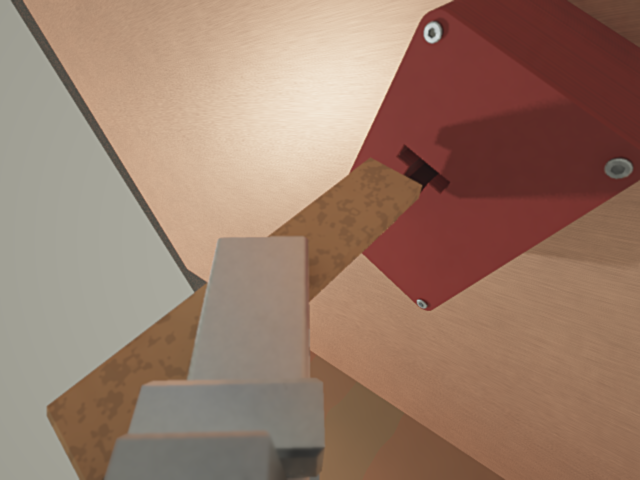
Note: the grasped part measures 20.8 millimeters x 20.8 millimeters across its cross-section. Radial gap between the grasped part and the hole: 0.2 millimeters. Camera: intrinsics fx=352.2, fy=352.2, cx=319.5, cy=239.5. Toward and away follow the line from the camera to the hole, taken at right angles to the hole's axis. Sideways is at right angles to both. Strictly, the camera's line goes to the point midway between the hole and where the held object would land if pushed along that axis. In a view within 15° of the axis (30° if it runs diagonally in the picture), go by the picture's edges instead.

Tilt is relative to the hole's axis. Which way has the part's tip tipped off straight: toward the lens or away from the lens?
Toward the lens, by 3.8°.
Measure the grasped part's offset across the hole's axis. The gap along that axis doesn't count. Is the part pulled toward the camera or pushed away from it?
pulled
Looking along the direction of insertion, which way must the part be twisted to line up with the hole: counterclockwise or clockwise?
clockwise
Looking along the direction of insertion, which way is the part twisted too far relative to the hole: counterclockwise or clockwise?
counterclockwise
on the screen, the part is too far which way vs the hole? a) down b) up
b
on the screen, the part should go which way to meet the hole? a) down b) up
a
